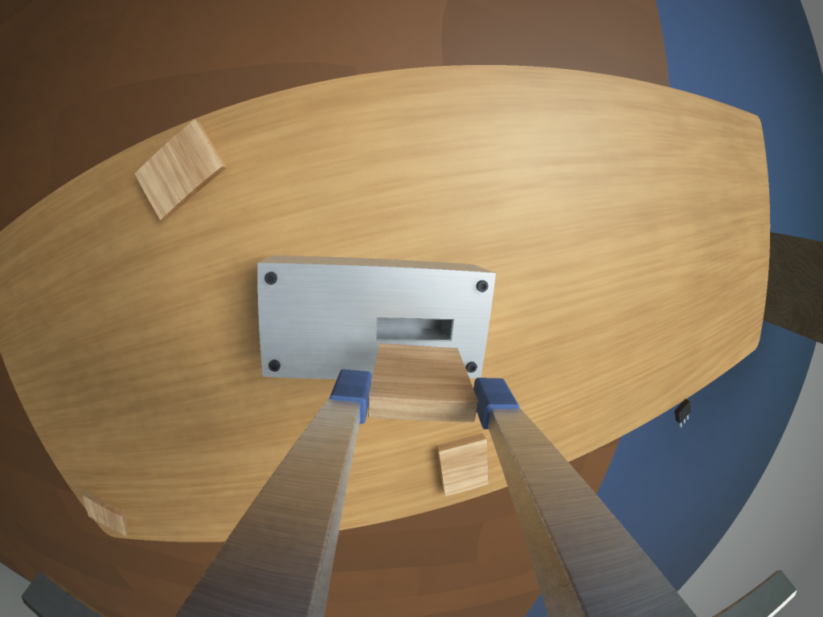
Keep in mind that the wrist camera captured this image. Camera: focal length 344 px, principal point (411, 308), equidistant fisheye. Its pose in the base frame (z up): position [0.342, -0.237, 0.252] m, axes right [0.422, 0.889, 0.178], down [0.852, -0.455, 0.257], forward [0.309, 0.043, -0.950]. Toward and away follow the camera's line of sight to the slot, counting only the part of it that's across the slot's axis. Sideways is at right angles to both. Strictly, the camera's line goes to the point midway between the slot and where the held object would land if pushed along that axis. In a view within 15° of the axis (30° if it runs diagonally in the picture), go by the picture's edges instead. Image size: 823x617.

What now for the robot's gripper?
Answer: Swing the held slat's rear end 8.2° right and 4.4° away from the camera, pivoting on its leading end. Shift the held slat 3 mm right and 3 mm toward the camera. Then push it straight in.
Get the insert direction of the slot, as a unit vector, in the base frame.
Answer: [0.00, 0.00, -1.00]
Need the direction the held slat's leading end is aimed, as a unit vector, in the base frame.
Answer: [0.07, 0.14, -0.99]
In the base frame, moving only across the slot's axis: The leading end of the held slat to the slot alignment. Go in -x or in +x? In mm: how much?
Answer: -x, 3 mm
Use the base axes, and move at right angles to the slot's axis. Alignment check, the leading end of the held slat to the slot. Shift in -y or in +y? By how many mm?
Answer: +y, 3 mm
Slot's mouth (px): (415, 329)
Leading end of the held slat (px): (418, 353)
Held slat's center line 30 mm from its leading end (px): (421, 394)
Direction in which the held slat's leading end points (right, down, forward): [-0.02, -0.26, 0.97]
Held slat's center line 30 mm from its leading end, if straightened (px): (438, 393)
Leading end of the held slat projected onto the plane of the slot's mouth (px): (410, 339)
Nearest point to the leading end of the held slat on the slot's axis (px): (422, 342)
